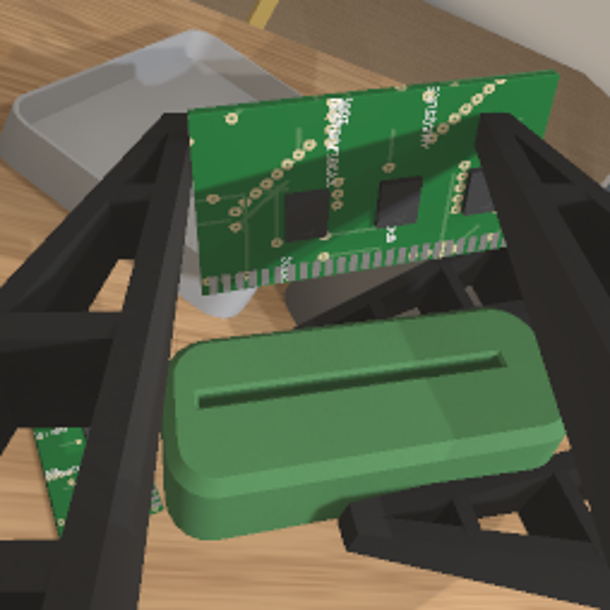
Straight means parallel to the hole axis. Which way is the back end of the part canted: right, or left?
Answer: It's canted left.

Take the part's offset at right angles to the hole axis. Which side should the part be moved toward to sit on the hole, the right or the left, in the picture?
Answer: right

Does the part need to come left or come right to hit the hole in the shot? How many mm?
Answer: Right, 4 mm

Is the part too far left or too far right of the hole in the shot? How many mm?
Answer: Left, 4 mm

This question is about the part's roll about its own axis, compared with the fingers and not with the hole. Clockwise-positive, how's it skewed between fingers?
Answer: -11.0°

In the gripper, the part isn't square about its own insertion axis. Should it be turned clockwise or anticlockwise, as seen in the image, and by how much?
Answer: clockwise, 11.0°

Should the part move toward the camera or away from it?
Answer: toward

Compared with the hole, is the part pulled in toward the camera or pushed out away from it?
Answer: Pushed out

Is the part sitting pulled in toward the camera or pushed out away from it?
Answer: Pushed out away from the camera, 7 mm.
